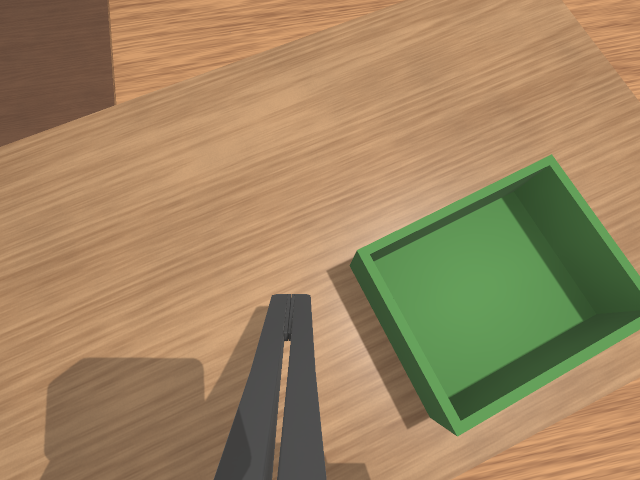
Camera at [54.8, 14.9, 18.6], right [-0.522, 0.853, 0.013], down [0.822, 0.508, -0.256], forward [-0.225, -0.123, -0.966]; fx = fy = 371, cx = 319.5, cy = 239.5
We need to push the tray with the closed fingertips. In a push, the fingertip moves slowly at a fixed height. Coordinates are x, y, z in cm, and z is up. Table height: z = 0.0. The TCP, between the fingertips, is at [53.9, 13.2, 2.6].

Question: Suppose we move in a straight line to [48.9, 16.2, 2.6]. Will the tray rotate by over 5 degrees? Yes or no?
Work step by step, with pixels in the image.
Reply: The push goes from [291, 297] to [409, 236].
In the image, it goes mostly right.
The center of mass is at [485, 288]. Projected to the push's height, it's at [499, 284].
The push's line passes above the center of mass.
Pushing right, above the center of mass, turns it clockwise.
Answer: Yes
